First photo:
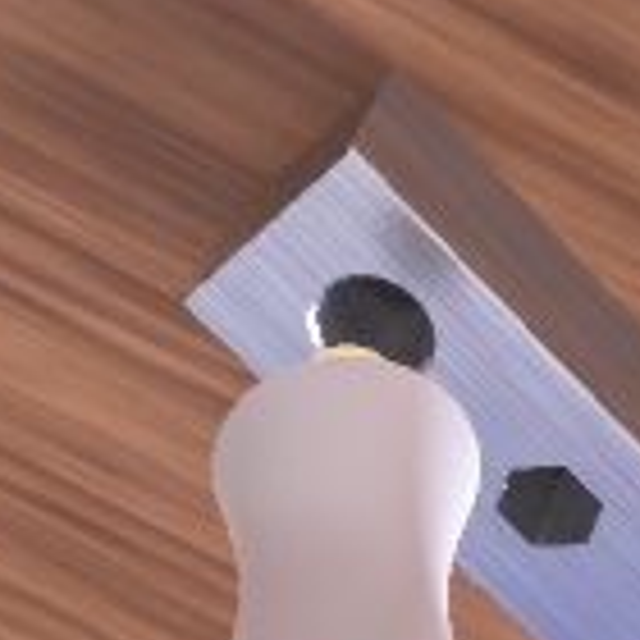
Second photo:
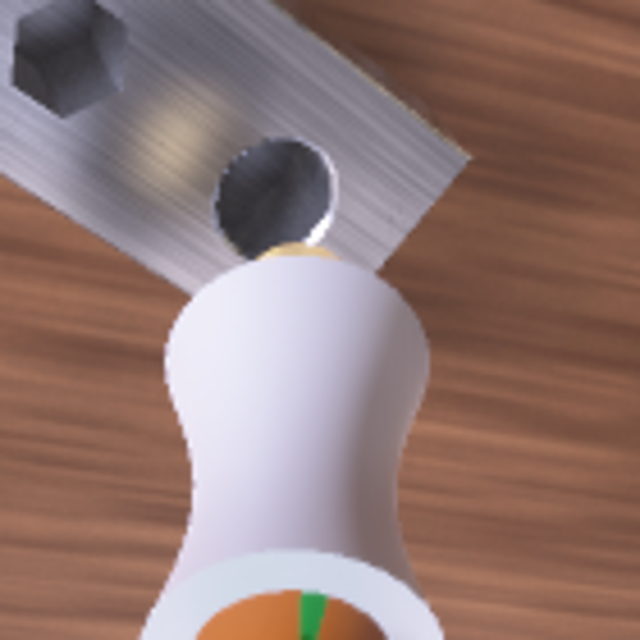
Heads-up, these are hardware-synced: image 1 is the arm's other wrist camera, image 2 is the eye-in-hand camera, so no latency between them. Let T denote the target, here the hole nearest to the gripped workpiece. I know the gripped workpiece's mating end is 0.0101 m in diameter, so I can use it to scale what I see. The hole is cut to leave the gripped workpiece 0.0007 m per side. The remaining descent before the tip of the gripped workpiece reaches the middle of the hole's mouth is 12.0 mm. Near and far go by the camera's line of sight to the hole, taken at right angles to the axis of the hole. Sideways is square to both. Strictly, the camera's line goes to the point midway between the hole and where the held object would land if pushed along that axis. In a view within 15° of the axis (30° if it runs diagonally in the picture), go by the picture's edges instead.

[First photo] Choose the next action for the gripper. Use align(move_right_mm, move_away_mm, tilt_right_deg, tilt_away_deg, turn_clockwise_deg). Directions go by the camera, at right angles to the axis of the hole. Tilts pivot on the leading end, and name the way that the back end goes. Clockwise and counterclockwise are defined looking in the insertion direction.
align(-0.5, 3.0, -15, 12, 0)

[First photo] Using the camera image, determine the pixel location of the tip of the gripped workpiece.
(346, 393)

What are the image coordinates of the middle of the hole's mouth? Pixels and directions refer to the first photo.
(372, 332)

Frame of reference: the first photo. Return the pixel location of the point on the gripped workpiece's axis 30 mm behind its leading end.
(343, 611)

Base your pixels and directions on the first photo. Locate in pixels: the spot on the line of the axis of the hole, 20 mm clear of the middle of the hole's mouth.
(301, 469)

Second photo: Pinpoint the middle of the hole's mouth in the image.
(275, 200)

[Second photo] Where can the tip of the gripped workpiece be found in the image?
(298, 288)

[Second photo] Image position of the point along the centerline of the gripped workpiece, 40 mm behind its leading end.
(292, 593)

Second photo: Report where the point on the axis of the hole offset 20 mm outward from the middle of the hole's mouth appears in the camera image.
(342, 302)

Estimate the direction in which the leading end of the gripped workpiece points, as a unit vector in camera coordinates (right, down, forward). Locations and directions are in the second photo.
[0.05, -0.76, 0.65]

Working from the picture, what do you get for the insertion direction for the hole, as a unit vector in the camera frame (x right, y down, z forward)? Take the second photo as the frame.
[-0.26, -0.66, 0.71]

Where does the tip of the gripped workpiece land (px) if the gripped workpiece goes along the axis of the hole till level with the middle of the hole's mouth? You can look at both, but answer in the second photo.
(260, 228)

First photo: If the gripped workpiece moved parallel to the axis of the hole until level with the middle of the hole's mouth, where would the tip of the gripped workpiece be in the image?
(388, 312)

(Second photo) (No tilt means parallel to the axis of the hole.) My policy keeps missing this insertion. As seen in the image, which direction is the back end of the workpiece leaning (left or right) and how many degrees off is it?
Left, 18 degrees

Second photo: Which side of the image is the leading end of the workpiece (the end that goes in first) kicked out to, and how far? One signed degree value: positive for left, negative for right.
-18°
